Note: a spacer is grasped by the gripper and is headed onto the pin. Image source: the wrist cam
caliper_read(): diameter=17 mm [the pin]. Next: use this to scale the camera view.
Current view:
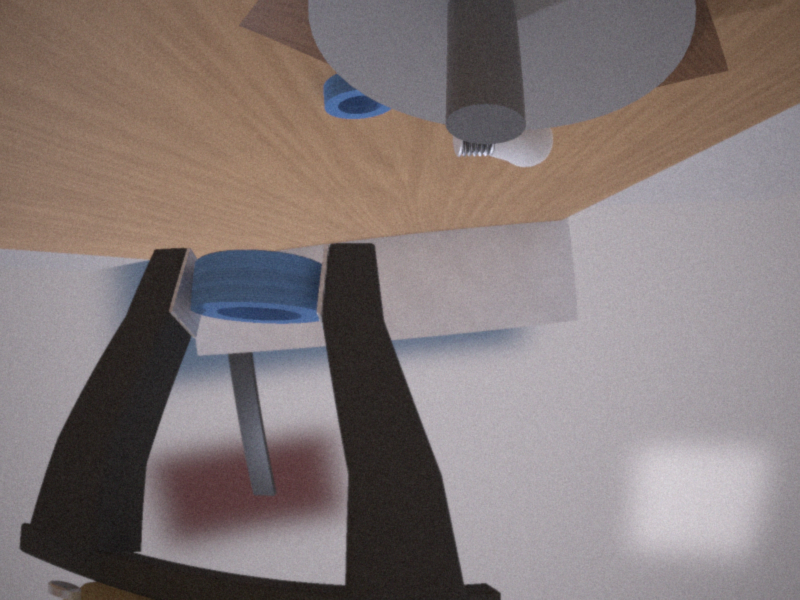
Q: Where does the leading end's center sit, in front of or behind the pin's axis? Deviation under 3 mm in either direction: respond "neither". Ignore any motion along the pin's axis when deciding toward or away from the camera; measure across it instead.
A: Behind
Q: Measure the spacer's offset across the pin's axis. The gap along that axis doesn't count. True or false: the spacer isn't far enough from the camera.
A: False
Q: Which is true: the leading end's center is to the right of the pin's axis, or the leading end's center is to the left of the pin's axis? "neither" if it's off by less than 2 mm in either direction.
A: Left
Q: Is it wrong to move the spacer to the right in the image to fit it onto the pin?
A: No
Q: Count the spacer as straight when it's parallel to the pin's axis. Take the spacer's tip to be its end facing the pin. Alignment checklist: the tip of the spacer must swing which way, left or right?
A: right
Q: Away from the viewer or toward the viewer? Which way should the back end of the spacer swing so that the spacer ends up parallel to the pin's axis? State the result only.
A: Away
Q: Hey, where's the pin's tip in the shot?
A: (485, 125)
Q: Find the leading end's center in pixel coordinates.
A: (262, 269)
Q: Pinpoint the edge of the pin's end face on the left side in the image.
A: (446, 120)
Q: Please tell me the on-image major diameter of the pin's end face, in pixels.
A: 80 px
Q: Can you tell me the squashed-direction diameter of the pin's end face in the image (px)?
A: 40 px
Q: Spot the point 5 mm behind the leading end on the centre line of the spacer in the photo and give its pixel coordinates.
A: (260, 293)
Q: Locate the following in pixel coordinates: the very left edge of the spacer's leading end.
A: (199, 268)
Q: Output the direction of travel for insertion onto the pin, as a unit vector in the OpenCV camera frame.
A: [0.06, -0.99, 0.12]
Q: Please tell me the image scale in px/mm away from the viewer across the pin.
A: 2.6
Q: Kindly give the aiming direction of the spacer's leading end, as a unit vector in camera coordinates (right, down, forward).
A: [0.00, -0.98, 0.19]
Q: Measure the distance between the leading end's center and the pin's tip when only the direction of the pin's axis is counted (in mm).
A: 32.7 mm
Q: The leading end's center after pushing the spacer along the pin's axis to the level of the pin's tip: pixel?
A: (282, 127)
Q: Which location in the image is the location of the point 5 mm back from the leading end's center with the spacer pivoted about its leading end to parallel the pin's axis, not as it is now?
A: (259, 293)
